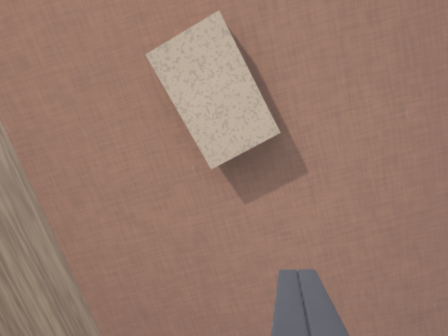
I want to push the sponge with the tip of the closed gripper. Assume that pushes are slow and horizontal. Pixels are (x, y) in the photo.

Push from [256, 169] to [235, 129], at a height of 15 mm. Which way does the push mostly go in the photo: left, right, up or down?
up

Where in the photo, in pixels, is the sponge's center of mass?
[217, 96]

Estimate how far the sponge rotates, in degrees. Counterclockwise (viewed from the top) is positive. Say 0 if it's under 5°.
0
